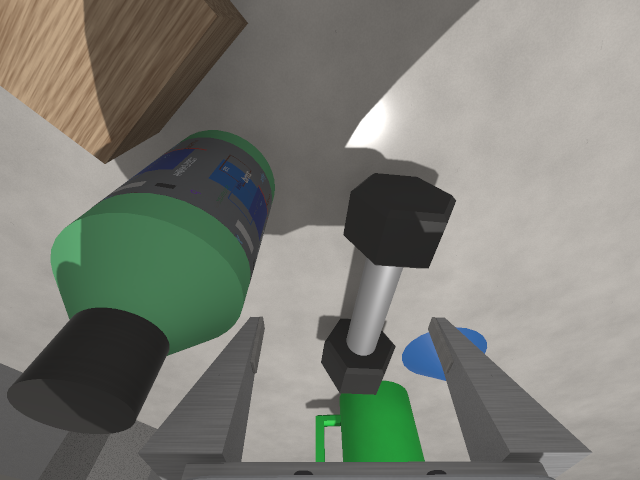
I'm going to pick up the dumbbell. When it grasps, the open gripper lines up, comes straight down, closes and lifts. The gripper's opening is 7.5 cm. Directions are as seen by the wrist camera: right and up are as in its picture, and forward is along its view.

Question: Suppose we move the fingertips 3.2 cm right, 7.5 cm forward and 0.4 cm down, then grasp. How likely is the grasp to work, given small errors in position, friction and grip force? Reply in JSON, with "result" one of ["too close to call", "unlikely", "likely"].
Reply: {"result": "too close to call"}

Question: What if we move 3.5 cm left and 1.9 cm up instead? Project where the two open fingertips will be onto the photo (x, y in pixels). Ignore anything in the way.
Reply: (187, 281) and (353, 281)

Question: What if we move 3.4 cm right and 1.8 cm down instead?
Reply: (340, 362) and (505, 363)

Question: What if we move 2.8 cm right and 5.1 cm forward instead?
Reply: (323, 299) and (442, 299)

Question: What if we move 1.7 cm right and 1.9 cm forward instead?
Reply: (304, 312) and (449, 312)

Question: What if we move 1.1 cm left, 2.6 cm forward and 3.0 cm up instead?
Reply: (254, 252) and (391, 253)

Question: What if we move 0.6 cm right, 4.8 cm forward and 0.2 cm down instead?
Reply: (289, 303) and (410, 303)

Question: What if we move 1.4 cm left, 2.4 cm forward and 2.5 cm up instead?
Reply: (247, 262) and (387, 263)

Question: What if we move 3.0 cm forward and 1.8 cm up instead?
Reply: (274, 273) and (408, 274)
